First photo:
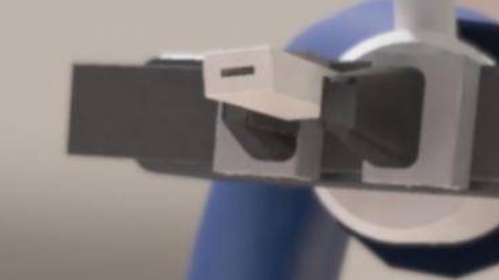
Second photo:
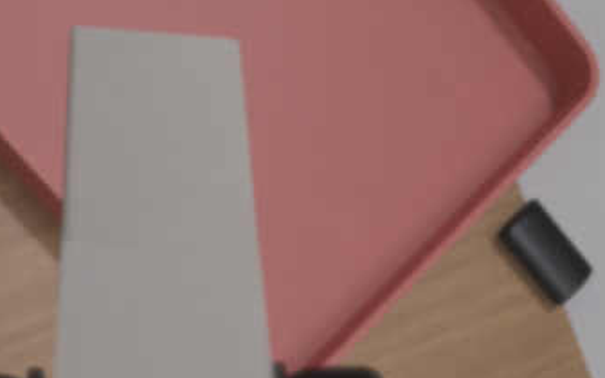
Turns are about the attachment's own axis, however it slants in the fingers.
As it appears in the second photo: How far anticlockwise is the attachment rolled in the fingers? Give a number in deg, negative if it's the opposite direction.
-6.8

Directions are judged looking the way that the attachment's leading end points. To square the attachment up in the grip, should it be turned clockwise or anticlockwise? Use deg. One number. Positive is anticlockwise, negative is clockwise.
6.8

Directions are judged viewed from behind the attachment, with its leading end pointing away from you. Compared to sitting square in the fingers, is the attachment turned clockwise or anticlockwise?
Clockwise
